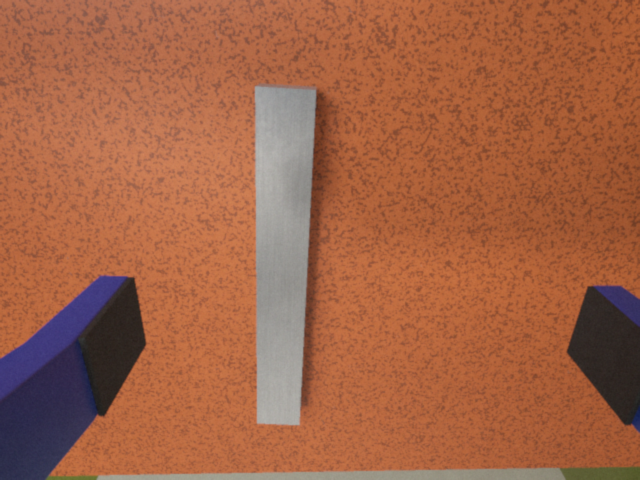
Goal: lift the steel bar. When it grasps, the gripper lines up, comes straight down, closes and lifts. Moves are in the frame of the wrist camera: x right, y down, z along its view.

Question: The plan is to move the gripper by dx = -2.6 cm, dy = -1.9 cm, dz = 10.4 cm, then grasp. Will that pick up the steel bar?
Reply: Yes.

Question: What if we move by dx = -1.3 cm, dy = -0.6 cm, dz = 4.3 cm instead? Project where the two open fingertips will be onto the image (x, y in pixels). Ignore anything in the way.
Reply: [156, 270] and [459, 276]

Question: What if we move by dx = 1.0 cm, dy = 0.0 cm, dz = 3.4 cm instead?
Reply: [218, 292] and [540, 299]
